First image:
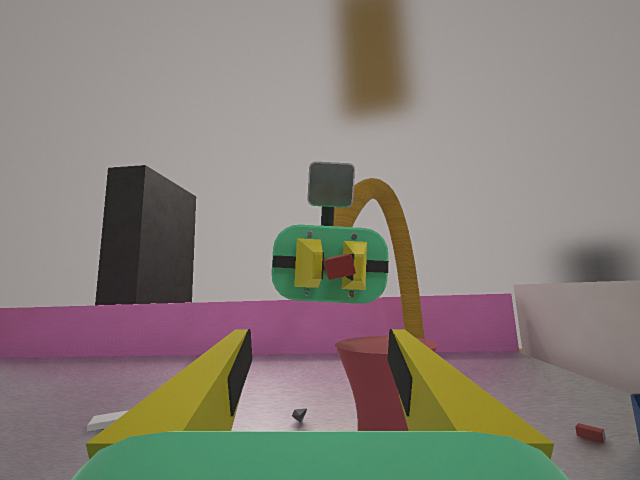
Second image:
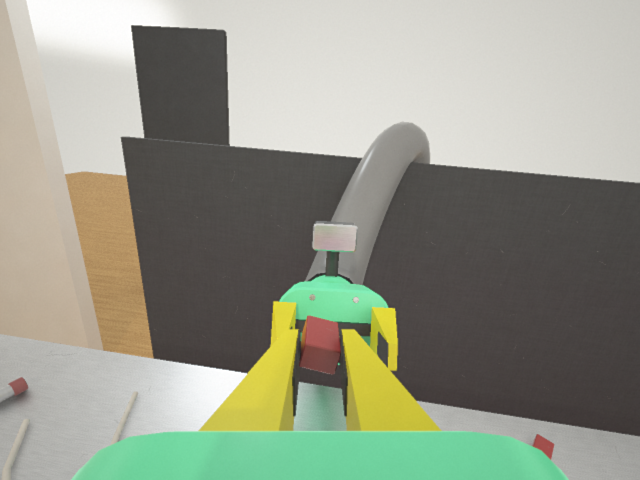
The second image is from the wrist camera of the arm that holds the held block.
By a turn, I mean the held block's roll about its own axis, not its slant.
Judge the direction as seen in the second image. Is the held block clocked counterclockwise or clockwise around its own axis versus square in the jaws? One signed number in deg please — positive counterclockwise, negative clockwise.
-16
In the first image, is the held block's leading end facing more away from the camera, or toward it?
Toward
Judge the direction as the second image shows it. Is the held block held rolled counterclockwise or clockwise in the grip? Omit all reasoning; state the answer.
Clockwise
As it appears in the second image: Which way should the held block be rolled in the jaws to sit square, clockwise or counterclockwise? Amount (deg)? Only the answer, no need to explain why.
16° counterclockwise
